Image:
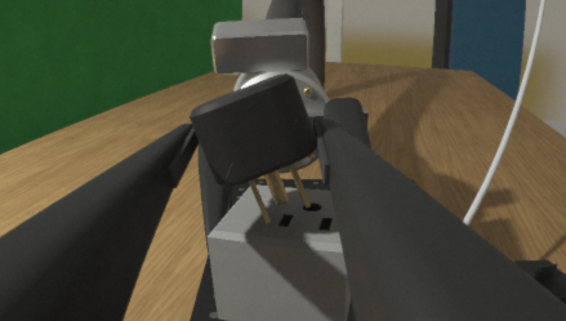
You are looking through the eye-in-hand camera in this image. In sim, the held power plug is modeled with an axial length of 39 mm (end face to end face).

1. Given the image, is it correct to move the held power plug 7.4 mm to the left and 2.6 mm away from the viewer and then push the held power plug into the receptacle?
No. That move goes the wrong way. Tilt the held power plug's back end 20° to the right and 5° toward the viewer, pivoting on its tip. Turn it 24° clockwise, as seen from its back end. Move the held power plug 7.4 mm to the right and 2.6 mm away from the viewer. Then guide it straight in.
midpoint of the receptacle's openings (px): (308, 214)
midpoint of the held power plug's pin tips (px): (285, 207)
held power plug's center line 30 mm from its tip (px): (249, 118)
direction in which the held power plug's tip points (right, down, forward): [0.35, 0.93, 0.13]
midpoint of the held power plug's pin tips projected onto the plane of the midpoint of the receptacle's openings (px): (285, 218)
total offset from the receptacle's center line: 7.9 mm
